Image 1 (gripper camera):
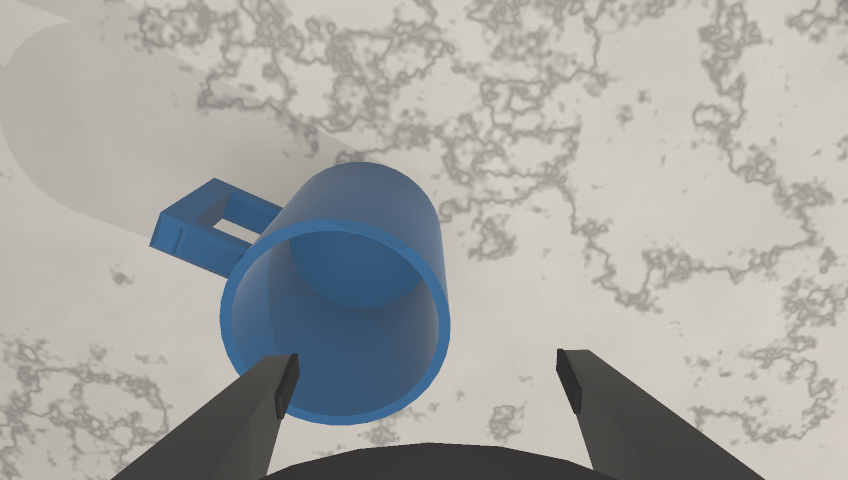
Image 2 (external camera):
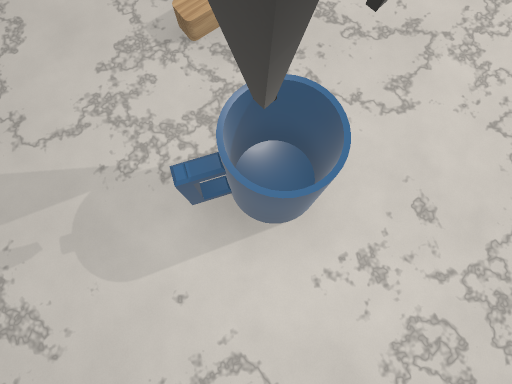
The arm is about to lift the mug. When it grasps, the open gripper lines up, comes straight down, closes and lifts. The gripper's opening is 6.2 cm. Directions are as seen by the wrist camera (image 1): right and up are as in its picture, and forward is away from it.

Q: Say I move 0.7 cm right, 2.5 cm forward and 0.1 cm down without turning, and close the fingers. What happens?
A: The fingers miss it, and close on air.

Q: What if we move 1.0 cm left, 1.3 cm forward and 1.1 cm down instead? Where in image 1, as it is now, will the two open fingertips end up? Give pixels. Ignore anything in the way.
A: (272, 395) and (507, 391)

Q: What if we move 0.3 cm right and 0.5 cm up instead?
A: (310, 343) and (567, 338)

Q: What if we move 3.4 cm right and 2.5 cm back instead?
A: (445, 391) and (760, 385)

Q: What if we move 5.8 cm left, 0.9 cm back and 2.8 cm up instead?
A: (32, 249) and (307, 244)
